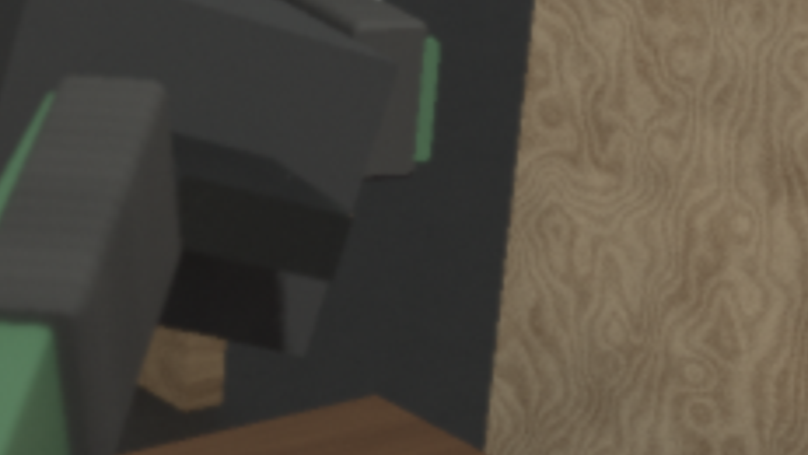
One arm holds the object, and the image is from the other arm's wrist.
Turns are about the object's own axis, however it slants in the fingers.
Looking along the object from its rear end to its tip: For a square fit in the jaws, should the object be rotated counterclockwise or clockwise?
clockwise
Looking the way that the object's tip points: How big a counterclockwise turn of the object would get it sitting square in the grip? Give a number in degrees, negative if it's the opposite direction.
-16
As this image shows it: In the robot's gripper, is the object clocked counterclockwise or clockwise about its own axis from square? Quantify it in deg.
16° clockwise
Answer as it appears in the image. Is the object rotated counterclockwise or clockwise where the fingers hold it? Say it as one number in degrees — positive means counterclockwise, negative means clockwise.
-16
